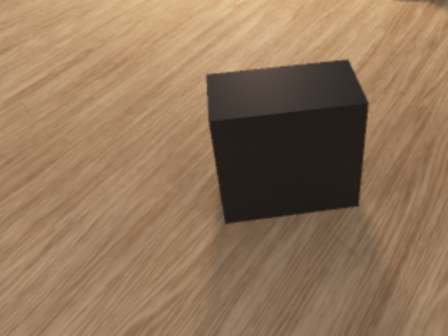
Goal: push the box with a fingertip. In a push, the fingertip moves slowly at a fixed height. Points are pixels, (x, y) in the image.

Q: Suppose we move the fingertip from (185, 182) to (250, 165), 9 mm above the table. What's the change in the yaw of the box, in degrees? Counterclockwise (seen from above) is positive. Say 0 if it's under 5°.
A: -14

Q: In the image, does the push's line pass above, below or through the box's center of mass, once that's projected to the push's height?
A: Above it

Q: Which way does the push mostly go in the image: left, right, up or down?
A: right
